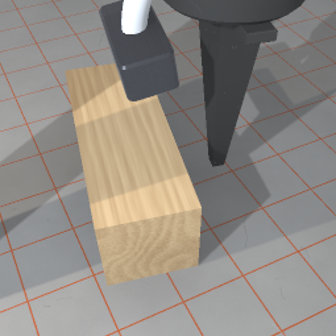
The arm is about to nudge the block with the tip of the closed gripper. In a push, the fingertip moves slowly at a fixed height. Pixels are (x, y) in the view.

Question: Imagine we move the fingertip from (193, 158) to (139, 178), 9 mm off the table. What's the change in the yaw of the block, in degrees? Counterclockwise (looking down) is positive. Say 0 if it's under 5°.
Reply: 0
